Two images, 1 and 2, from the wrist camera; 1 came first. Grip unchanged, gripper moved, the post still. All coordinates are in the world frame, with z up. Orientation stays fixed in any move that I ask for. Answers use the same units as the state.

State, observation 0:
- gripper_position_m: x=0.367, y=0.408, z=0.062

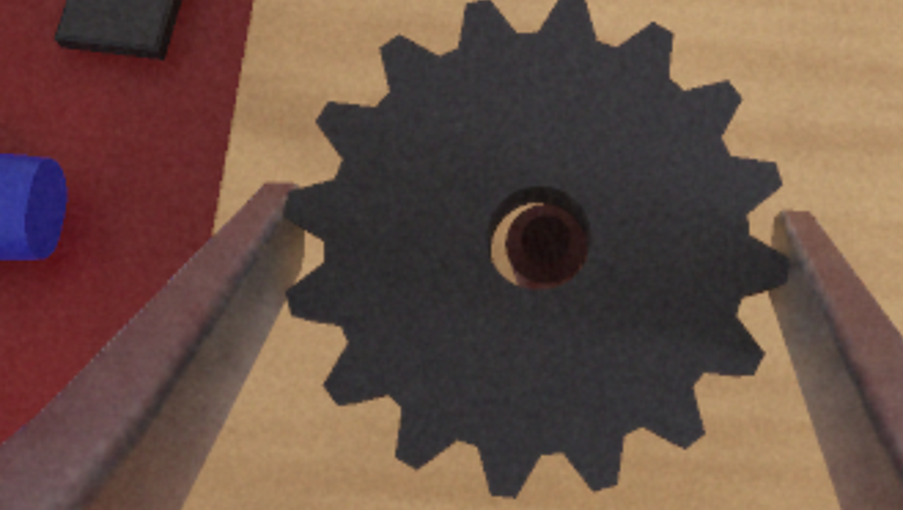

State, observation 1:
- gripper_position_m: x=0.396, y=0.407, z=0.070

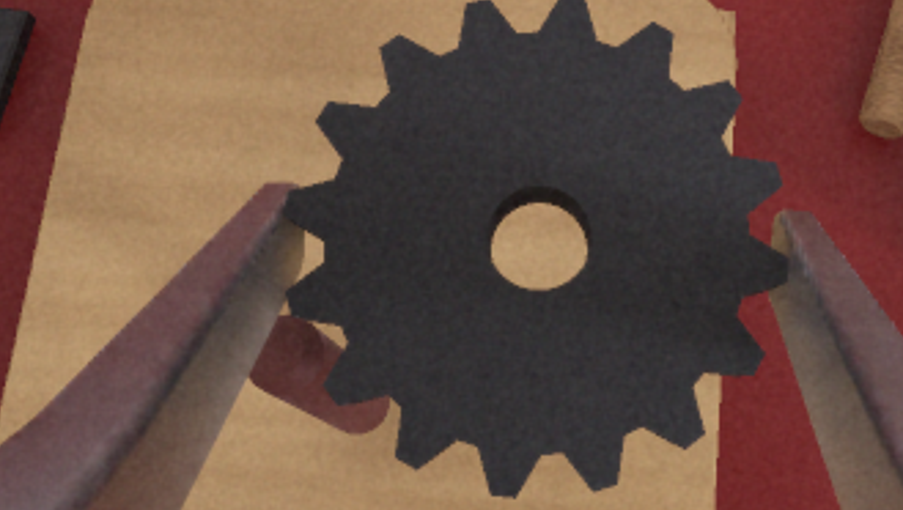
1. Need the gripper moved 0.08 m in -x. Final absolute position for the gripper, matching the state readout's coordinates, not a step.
x=0.316, y=0.407, z=0.070
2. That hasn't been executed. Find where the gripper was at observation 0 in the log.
x=0.367, y=0.408, z=0.062
